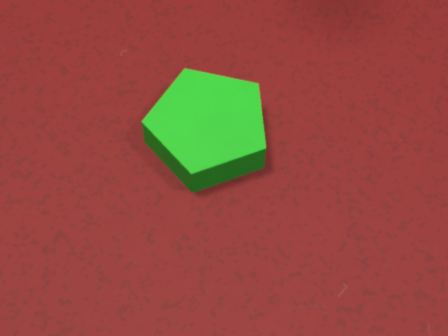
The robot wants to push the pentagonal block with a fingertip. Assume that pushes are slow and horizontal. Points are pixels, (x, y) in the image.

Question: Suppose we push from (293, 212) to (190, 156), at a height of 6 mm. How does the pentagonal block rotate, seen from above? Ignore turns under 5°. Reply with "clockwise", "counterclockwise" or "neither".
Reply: clockwise
